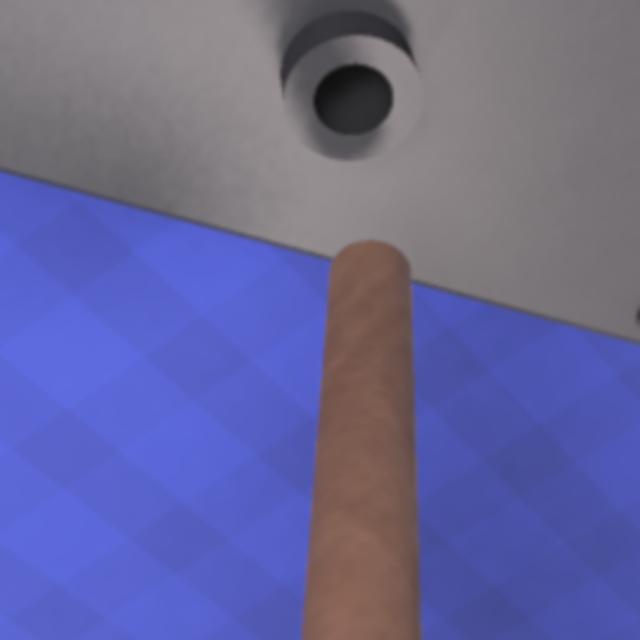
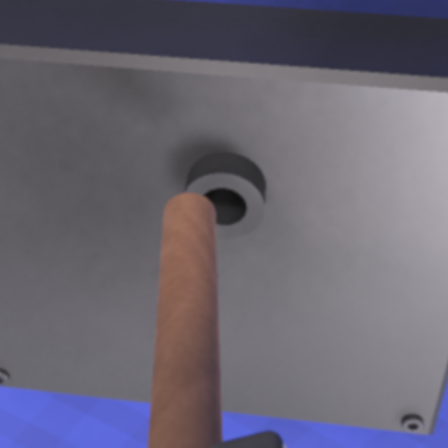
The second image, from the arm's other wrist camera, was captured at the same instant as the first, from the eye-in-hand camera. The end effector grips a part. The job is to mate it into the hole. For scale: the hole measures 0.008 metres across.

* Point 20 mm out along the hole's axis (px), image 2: (210, 294)
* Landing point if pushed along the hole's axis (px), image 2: (200, 157)

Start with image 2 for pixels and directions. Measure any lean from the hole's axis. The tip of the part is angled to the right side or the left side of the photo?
It is angled to the left side.

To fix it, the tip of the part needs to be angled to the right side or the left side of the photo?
It needs to be angled to the right side.
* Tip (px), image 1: (370, 274)

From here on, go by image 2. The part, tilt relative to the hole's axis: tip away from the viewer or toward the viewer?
Away

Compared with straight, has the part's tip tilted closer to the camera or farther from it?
Farther from the camera.
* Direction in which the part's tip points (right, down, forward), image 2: [-0.01, -0.46, 0.89]
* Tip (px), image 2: (189, 214)
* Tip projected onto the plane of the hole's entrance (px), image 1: (354, 191)

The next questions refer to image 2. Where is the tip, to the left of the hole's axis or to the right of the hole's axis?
Left
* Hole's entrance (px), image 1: (353, 100)
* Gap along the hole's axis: 1.45 cm
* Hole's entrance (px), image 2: (223, 206)
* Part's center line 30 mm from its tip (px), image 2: (186, 380)

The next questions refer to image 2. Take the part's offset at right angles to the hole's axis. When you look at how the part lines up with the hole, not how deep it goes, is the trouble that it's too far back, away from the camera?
No

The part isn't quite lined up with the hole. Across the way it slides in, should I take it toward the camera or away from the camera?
away
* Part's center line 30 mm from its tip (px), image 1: (363, 530)
